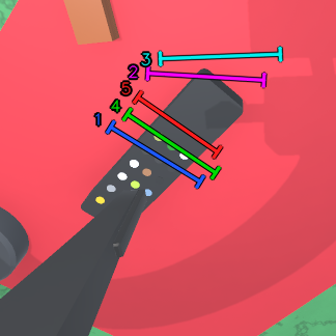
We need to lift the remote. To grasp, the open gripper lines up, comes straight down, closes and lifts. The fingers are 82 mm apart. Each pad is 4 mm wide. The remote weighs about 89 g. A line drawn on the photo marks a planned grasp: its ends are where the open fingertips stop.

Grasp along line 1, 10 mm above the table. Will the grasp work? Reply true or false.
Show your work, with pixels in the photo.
Open fingertips: [110, 127] and [200, 181]
Way in: clear.
The fingers overlap it by 7 mm from their tips.
Width at the pads: 41 mm
Once gripped, the pads press on it head-on.
Weight: about 89 g
Center of mass: [159, 156], 2 mm horizontally from the middle of where it's gripped
The pads can hold that.
Answer: true
